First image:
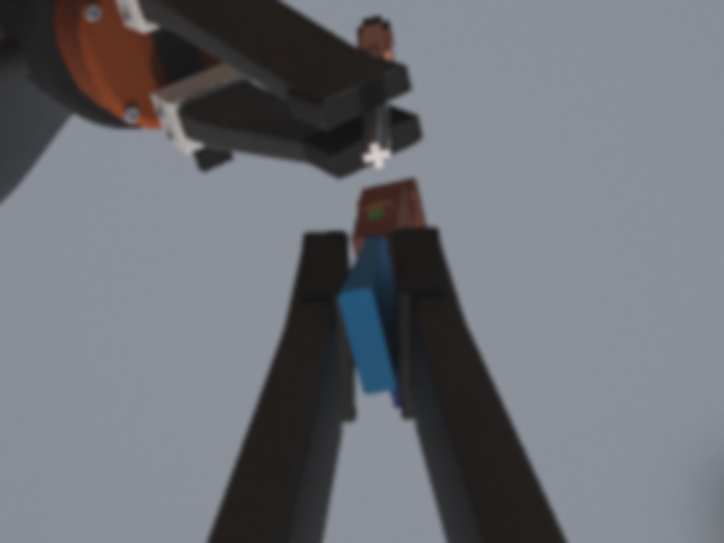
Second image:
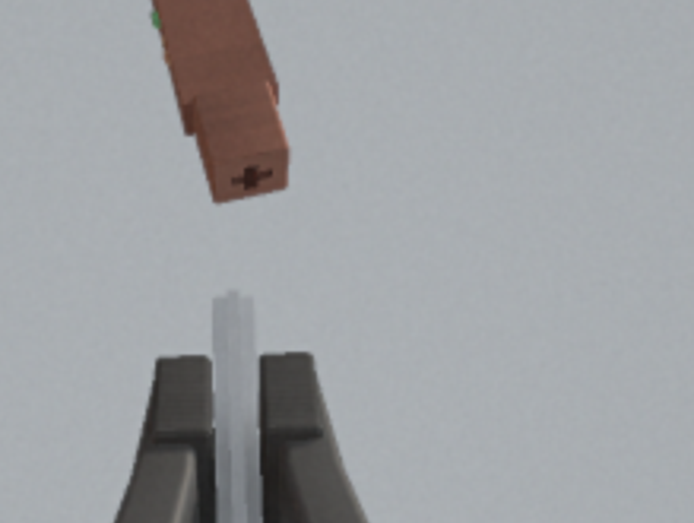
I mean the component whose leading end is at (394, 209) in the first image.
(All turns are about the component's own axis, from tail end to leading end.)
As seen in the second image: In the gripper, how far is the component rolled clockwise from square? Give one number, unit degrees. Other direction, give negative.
11
